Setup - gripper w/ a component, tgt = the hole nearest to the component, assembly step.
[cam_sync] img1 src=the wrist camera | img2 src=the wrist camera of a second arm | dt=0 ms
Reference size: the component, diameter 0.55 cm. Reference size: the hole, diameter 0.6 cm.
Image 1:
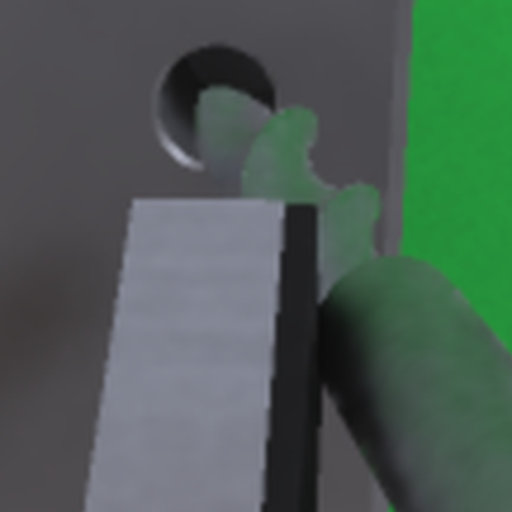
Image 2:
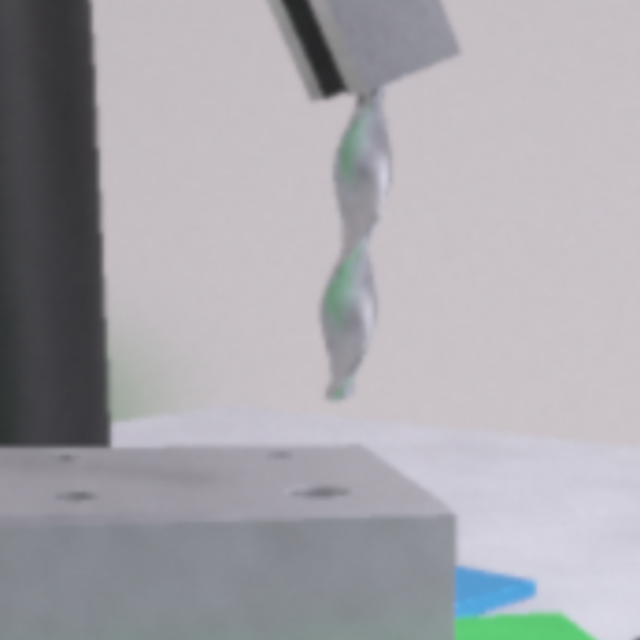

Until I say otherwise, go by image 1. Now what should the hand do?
Tilt the component's tail end 13° left, pivoting on its leading end. Move the component 2.3 mm left and 1.6 mm down in the image. Then slide it straight in.
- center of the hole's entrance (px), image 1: (216, 106)
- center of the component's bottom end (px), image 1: (247, 126)
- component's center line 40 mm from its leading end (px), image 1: (445, 417)
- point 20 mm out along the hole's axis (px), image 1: (176, 224)
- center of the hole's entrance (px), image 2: (317, 491)
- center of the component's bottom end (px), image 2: (340, 393)
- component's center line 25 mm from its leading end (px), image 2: (365, 141)
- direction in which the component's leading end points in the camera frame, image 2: [-0.18, 0.91, 0.38]
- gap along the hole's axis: 10.3 mm
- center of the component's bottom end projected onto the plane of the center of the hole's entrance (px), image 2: (339, 494)
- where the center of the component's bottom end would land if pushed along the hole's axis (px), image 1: (262, 74)
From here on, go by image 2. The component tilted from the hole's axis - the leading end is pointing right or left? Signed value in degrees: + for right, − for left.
-5
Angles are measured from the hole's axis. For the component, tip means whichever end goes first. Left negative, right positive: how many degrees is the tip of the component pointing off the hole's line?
-5°
